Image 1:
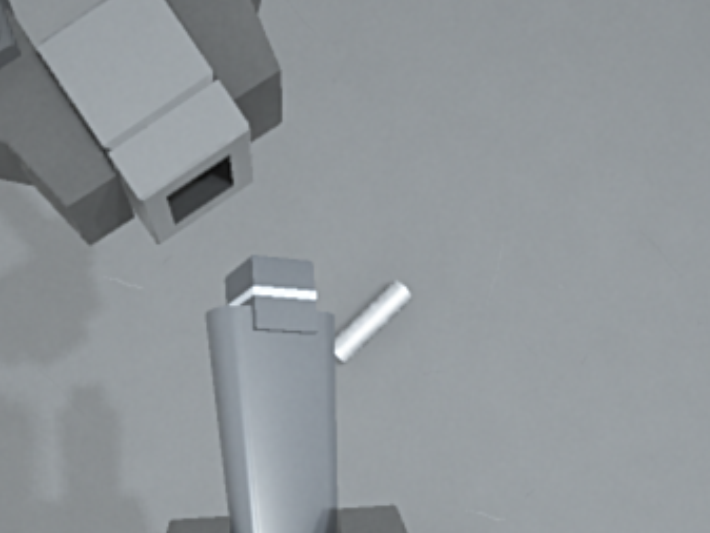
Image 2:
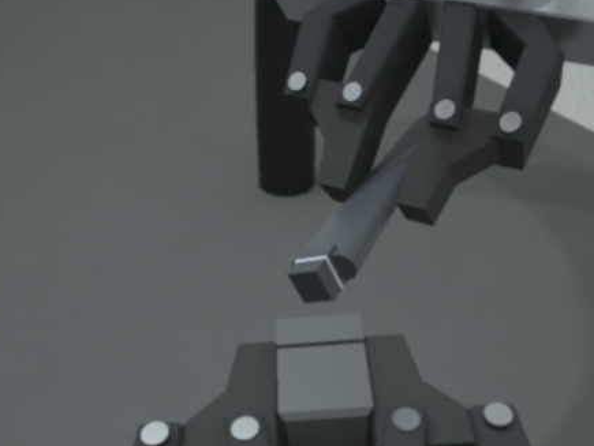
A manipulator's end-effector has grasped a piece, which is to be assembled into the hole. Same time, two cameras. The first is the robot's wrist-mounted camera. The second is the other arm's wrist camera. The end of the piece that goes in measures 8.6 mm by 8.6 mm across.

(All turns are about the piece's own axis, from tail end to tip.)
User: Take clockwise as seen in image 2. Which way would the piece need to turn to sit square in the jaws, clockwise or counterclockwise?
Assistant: Clockwise
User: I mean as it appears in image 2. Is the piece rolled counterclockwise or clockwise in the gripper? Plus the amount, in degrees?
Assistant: Counterclockwise, 27°
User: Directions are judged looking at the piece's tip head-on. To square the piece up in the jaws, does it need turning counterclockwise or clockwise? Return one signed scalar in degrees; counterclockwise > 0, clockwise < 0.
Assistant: -27
